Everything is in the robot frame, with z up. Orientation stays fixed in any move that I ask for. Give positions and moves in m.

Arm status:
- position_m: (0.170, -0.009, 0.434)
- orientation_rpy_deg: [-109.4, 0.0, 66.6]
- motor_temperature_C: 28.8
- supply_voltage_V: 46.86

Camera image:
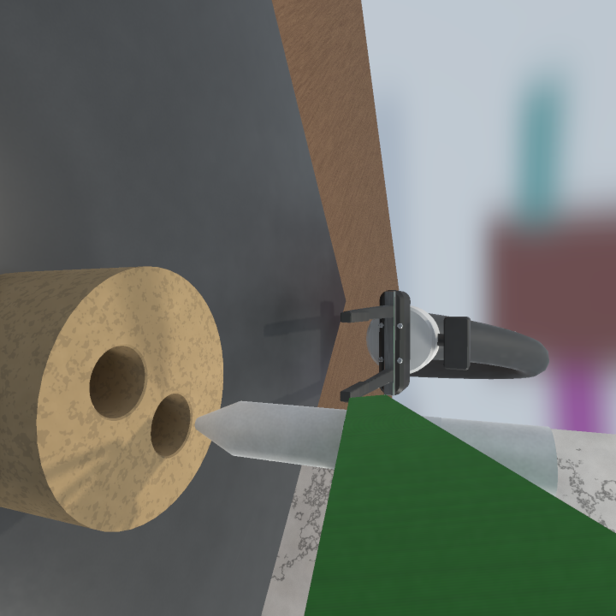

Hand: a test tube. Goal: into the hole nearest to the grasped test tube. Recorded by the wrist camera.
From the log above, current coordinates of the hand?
(0.170, -0.009, 0.434)
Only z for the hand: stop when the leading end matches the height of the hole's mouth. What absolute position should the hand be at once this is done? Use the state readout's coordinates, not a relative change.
(0.170, -0.009, 0.424)
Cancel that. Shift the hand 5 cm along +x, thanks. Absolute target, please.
(0.220, -0.009, 0.434)
